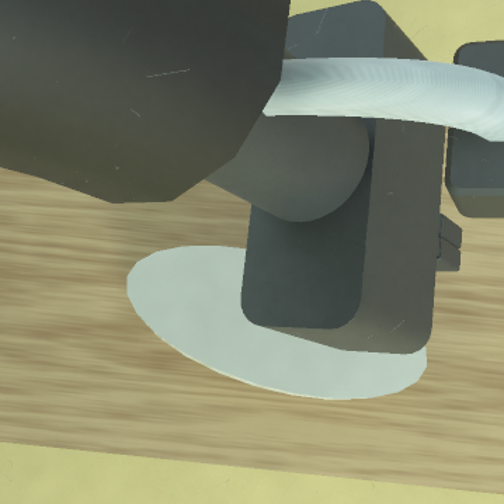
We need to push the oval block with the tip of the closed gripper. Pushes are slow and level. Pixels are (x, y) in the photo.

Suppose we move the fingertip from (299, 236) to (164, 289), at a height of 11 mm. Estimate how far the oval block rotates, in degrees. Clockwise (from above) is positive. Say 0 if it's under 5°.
-21
